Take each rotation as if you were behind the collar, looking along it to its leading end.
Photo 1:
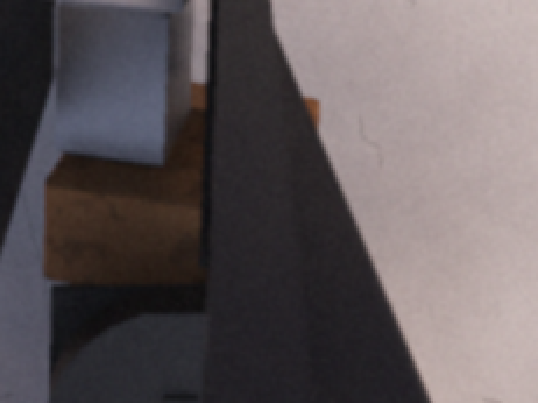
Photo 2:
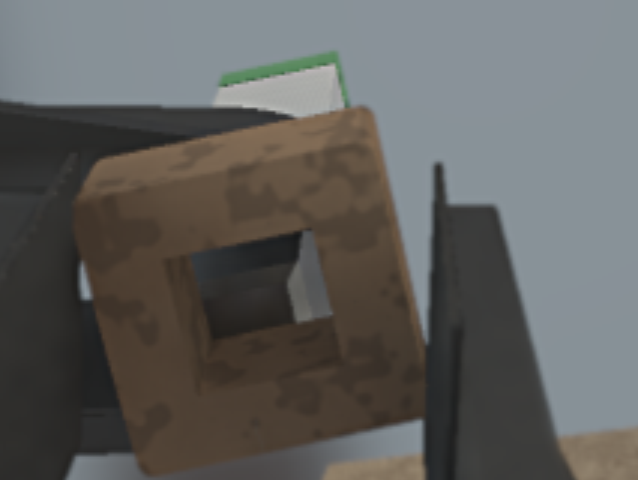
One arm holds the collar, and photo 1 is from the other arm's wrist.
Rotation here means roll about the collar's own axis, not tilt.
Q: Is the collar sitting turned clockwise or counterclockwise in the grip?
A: Counterclockwise
